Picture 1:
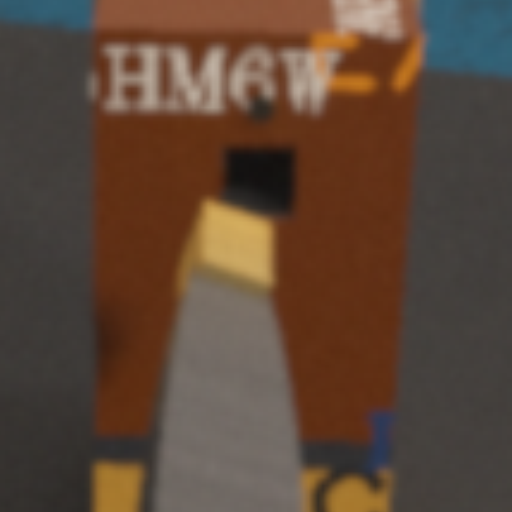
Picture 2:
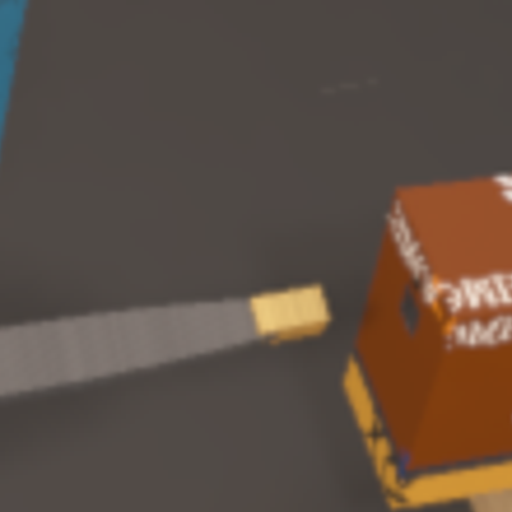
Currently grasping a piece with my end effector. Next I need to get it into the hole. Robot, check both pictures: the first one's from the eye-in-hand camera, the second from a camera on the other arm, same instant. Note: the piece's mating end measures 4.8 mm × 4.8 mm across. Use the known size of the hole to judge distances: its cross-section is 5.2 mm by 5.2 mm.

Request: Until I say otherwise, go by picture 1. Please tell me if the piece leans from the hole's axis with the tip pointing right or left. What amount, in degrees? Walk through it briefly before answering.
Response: Tip at (225, 241)
30 mm back along its center line: (220, 467)
If it were straight, that would be at (219, 430)
The difference has a component of 1.4 px right
At about 17.26 px/mm, that's 1.4 / 17.26 = 0.1 mm
Its rear end leans asin(0.1 / 30) = 0° that way
So: 0°
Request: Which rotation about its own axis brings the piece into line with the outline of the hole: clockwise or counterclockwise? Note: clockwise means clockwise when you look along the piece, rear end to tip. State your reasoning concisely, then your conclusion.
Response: Across its tip, its midline runs from (193, 229) to (257, 252)
Matched to the hole, that would run from (191, 240) to (260, 241)
So it's rolled about 20° clockwise
So: counterclockwise
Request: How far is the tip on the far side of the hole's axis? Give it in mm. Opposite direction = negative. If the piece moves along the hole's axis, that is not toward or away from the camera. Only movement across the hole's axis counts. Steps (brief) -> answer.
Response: Picture 1: tip at (225, 241), hole at (258, 182)
Picture 2: tip at (321, 309), hole at (409, 311)
Let g be the gap along the axis, d the offset away from picture 1's camera, and s the offset to the right in picture 1
s ≈ -2.3 mm
In picture 1 it looks 3.9 mm out along the axis: 0.33 g + 0.94 d + 0.02 s = 3.9
In picture 2 it looks 11.7 mm out along the axis: 0.93 g + 0.27 d - 0.23 s = 11.7
Solving: g = 12.0 mm, d = 0.0 mm
So: 0.0
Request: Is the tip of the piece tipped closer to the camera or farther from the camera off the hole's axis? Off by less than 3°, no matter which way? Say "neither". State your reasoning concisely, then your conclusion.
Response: Tip at (225, 241)
30 mm back along its center line: (220, 467)
If it were straight, that would be at (219, 430)
The difference has a component of 37.1 px farther from the camera
At about 15.61 px/mm, that's 37.1 / 15.61 = 2.4 mm
Its rear end leans asin(2.4 / 30) = 5° that way, so its tip points closer to the camera
So: closer
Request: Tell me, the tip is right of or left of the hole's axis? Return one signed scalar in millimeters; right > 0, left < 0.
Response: -2.3
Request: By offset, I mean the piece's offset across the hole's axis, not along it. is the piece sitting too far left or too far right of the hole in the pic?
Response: too far left
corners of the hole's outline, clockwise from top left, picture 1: (224, 146), (296, 148), (292, 217), (222, 215)
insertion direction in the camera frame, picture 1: [0.04, -0.55, 0.84]
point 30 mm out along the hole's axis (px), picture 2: (195, 339)
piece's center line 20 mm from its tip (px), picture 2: (175, 336)
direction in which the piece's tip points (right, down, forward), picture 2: [0.98, -0.16, 0.08]
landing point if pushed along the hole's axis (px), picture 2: (404, 298)
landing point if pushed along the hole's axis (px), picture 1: (227, 181)
